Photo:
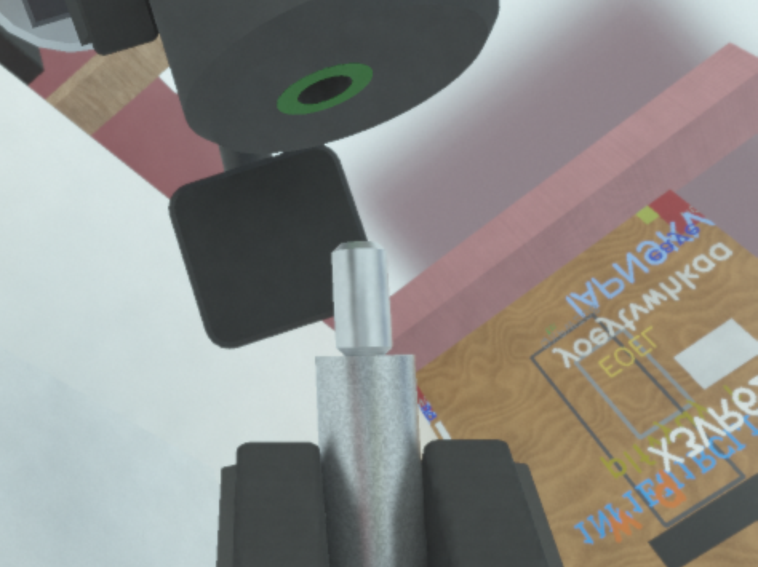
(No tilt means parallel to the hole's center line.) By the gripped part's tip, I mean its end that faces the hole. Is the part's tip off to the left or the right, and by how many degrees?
The right, 17°
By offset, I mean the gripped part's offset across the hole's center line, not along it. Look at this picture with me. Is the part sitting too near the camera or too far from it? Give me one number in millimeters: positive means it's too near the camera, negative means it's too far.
-2.1 mm
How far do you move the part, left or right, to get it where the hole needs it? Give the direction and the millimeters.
2.1 mm right
